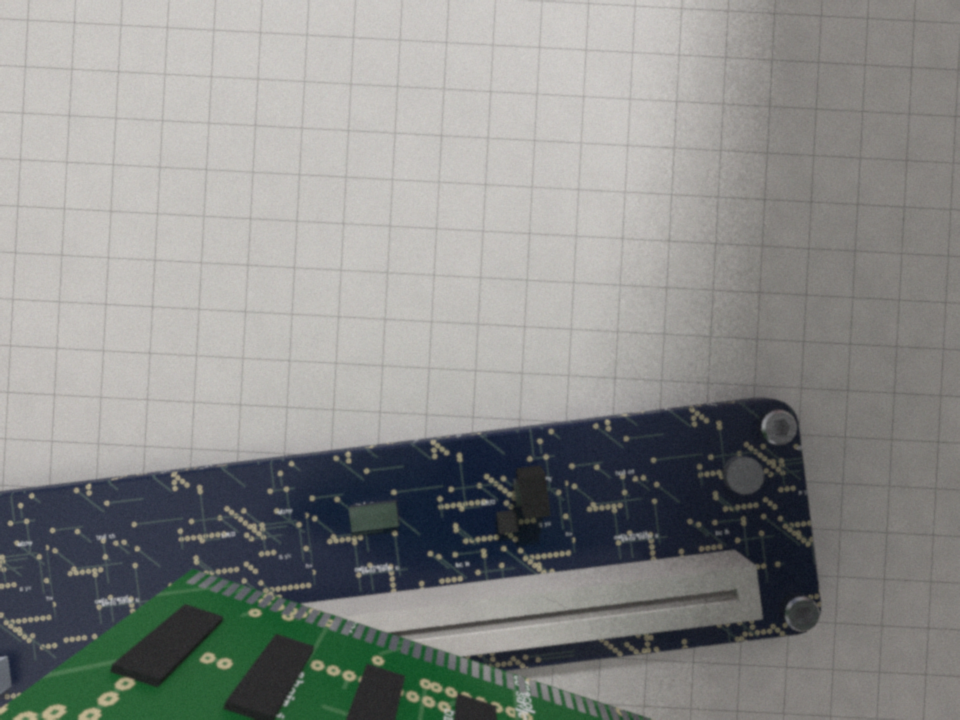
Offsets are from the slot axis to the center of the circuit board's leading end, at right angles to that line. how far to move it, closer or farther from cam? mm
closer, 2 mm
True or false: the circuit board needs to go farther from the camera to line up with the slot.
False
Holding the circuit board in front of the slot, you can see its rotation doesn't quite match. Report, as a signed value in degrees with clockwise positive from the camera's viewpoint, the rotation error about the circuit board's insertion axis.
+25 degrees
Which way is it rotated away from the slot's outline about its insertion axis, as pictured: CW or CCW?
CW
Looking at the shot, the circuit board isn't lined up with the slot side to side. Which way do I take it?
Left
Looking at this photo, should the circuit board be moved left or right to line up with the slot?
It should be moved left.
